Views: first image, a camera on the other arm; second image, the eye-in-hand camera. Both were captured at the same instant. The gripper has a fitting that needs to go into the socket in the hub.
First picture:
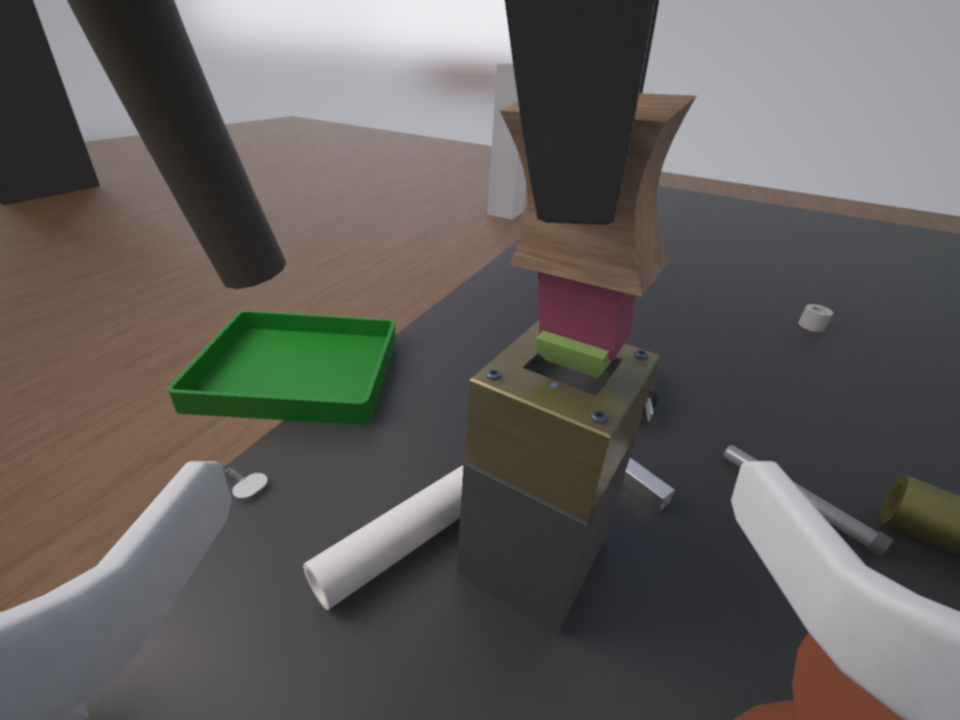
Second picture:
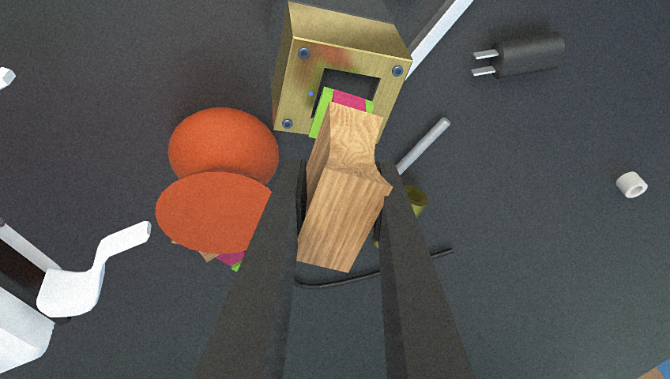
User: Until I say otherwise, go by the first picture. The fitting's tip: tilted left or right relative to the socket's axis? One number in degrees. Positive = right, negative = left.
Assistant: 7
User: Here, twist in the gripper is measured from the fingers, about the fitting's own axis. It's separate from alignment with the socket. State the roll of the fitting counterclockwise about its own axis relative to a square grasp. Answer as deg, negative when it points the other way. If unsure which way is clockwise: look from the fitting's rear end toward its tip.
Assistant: -17
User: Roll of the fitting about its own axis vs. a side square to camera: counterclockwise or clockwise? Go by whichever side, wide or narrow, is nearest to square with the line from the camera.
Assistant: clockwise
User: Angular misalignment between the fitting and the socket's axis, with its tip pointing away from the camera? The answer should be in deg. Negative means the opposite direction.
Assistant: 9
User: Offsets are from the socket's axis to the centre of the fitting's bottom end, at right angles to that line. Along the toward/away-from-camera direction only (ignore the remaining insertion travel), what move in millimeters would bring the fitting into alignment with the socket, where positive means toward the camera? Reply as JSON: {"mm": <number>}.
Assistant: {"mm": -2.8}
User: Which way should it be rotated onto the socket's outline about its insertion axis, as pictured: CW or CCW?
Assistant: CCW
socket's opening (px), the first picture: [573, 363]
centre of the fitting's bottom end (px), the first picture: [583, 353]
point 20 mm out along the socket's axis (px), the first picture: [584, 309]
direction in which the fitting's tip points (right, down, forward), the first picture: [0.10, 0.76, 0.65]
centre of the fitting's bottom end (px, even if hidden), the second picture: [340, 111]
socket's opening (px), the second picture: [344, 98]
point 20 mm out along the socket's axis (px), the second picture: [352, 125]
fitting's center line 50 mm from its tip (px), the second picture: [338, 180]
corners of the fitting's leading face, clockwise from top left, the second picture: [327, 88], [366, 100], [352, 133], [316, 122]
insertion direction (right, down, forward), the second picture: [-0.13, -0.70, 0.70]
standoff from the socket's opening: 6.2 mm
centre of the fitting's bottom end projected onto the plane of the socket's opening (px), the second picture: [338, 103]
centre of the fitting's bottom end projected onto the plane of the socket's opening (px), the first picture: [580, 369]
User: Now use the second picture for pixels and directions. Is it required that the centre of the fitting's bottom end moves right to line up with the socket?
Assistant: yes
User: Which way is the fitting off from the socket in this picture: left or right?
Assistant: left
